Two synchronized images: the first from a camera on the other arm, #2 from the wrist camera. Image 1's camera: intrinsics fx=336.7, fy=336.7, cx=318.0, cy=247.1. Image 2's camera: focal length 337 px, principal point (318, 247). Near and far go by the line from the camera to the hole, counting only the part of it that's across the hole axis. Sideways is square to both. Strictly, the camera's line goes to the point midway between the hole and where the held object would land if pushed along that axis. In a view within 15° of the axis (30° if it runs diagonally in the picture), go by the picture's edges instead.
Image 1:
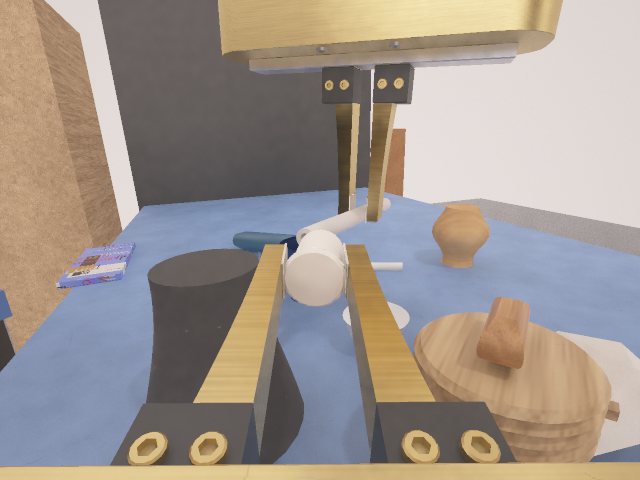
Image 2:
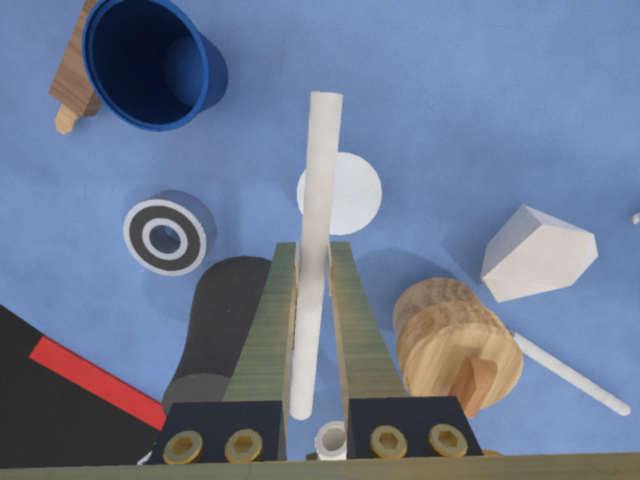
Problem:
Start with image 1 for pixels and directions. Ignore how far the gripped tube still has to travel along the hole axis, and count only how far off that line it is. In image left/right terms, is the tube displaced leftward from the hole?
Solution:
Yes
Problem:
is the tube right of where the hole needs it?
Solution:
no
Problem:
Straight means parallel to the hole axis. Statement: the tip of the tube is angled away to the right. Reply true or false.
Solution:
false
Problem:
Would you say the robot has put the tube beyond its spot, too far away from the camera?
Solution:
Yes
